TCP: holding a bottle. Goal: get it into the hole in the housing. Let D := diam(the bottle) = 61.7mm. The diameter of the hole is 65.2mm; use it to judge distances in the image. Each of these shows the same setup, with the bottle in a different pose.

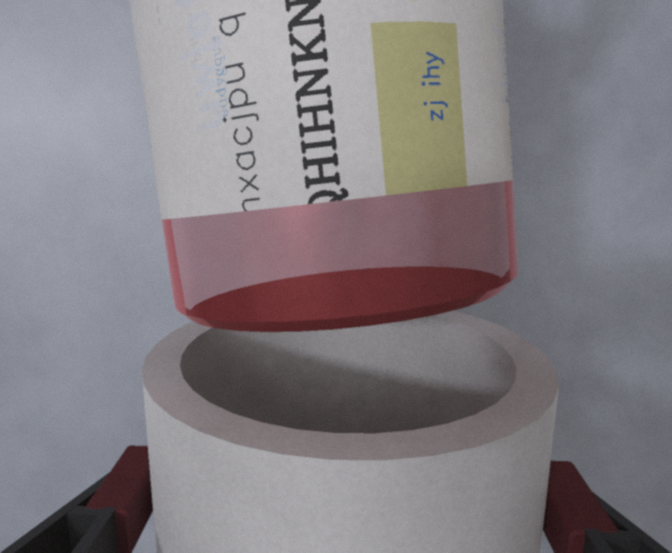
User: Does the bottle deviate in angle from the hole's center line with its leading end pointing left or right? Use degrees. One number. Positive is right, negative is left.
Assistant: 6

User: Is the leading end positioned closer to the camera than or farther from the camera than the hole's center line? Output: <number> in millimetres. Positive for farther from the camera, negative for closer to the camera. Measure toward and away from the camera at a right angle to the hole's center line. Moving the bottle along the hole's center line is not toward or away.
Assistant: -4.7

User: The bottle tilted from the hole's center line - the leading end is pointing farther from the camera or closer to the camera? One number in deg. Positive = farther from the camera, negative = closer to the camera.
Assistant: -5

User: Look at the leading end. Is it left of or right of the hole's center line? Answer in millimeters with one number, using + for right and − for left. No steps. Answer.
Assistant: -0.4
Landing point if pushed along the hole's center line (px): (342, 359)
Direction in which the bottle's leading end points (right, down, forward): [0.11, 0.98, 0.14]

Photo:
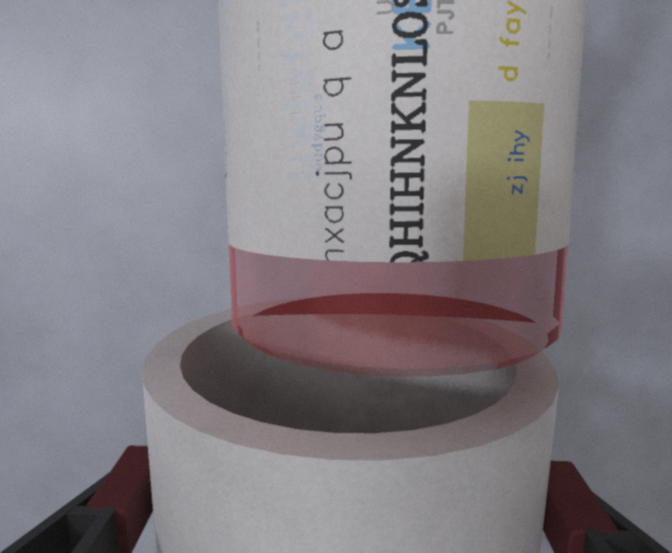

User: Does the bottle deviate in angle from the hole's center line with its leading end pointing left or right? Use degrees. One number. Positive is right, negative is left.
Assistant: 1

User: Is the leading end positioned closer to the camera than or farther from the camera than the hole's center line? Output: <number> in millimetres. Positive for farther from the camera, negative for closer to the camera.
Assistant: -0.1

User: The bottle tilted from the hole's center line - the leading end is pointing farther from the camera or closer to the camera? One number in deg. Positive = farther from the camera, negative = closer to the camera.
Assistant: -3

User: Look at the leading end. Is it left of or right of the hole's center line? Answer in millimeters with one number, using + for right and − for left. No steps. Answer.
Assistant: 8.7
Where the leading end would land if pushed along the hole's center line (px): (388, 352)
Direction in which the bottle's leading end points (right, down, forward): [0.02, 0.98, 0.18]

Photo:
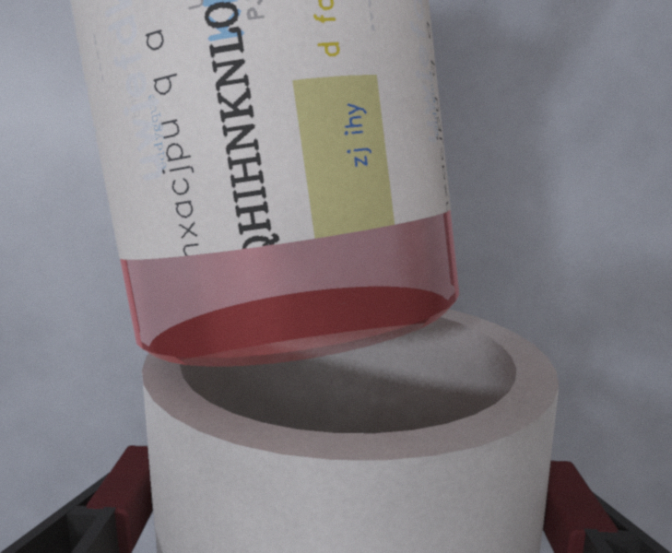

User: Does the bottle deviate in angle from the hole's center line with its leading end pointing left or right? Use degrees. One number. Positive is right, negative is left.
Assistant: 8

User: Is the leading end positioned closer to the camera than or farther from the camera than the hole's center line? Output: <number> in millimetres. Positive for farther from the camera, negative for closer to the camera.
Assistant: -1.4

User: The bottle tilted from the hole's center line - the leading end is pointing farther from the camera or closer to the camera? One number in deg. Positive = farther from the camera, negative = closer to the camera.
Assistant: -5

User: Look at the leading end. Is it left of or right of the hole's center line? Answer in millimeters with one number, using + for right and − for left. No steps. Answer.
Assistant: -9.2
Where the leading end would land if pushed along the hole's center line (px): (298, 352)
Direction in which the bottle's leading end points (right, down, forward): [0.14, 0.98, 0.14]

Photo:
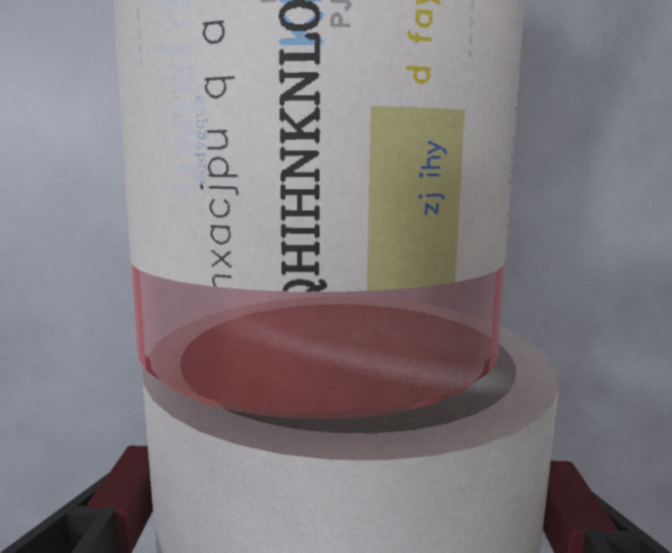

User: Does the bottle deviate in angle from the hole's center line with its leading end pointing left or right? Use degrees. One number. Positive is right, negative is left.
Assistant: 0

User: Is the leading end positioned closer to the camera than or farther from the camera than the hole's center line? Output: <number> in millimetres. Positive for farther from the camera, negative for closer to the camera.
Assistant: -11.5

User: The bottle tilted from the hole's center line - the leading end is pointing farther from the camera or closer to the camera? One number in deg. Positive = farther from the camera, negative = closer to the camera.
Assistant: -2

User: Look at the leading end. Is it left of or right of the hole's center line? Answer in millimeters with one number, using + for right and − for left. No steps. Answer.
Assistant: -5.4
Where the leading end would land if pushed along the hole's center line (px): (316, 373)
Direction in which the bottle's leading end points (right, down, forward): [0.00, 0.98, 0.20]

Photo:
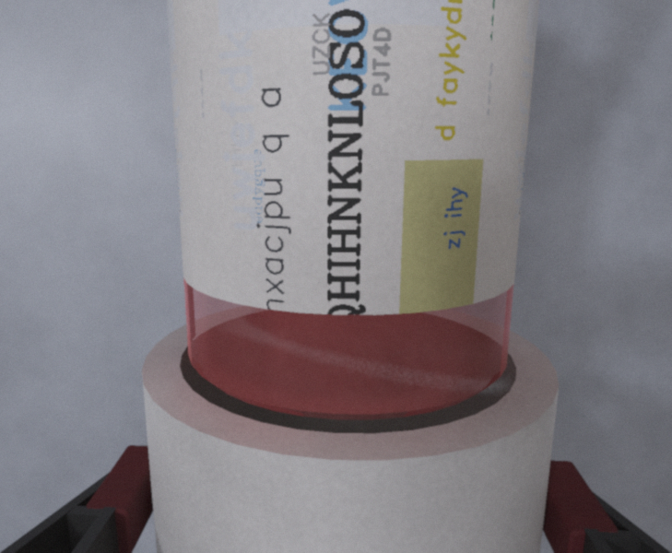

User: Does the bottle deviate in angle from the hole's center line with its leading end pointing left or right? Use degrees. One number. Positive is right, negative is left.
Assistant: 0

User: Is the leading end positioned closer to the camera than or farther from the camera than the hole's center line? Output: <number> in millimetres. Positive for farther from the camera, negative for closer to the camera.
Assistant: 0.0

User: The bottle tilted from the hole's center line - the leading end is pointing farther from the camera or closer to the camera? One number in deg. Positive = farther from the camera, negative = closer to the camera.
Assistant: 0

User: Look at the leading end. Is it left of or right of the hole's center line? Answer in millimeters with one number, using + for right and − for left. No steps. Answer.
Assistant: 0.0
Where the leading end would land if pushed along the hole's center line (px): (344, 350)
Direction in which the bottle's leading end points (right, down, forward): [0.01, 0.97, 0.24]

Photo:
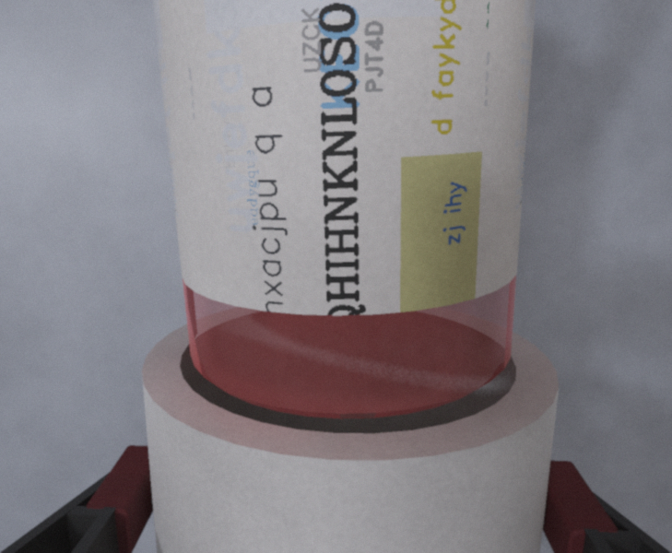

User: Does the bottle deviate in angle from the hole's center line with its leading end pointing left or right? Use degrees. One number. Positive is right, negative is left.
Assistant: 2

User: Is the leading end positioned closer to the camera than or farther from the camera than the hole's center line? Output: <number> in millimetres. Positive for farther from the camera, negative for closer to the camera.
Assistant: -0.2

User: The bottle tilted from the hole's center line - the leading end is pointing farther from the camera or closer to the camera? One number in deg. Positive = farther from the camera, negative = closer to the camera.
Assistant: 2

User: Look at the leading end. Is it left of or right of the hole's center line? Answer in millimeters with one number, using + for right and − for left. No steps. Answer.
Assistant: 0.5
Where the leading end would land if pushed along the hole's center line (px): (347, 350)
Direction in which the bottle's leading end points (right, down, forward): [0.04, 0.96, 0.27]

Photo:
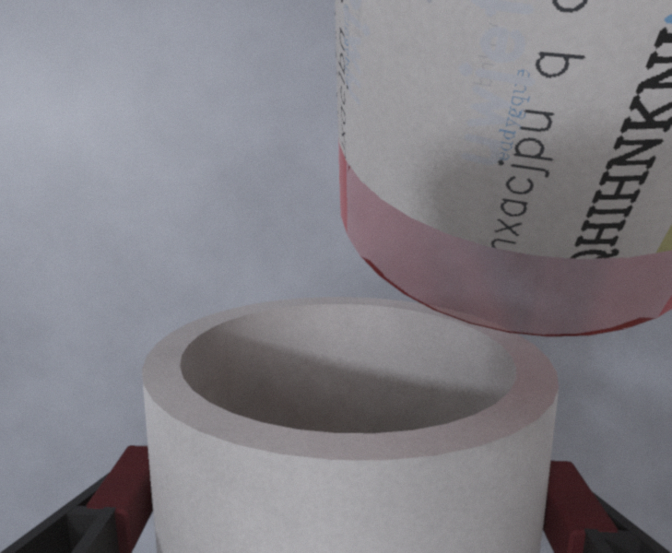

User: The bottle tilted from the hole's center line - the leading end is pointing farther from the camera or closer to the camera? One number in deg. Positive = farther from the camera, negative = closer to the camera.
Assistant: 32

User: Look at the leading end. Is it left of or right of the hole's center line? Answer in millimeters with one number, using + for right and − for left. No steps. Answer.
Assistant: 29.7
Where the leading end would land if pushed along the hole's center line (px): (497, 358)
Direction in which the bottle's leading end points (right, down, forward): [0.07, 0.69, 0.72]

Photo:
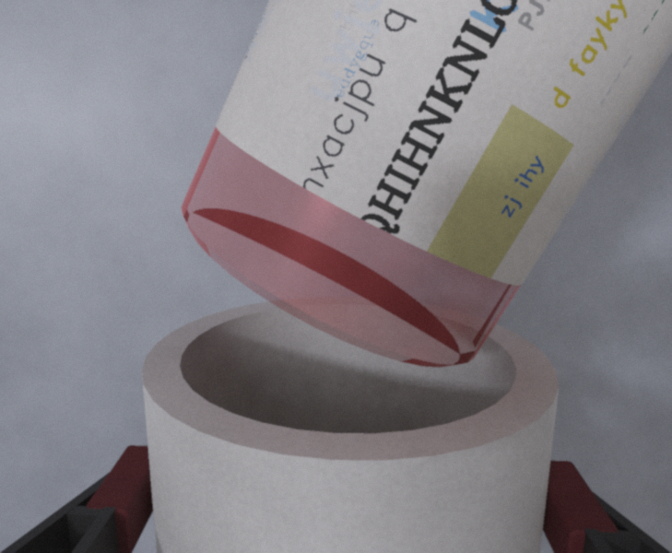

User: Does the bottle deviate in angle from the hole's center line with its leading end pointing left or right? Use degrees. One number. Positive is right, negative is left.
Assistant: -27

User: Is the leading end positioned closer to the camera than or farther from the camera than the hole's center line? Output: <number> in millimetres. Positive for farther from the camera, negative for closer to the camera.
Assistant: -0.4

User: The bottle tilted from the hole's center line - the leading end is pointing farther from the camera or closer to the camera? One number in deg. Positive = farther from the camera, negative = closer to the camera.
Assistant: 2

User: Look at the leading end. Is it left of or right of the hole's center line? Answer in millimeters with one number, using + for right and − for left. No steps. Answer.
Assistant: -3.5
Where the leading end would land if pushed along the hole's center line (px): (326, 350)
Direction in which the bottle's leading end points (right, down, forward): [-0.44, 0.86, 0.27]
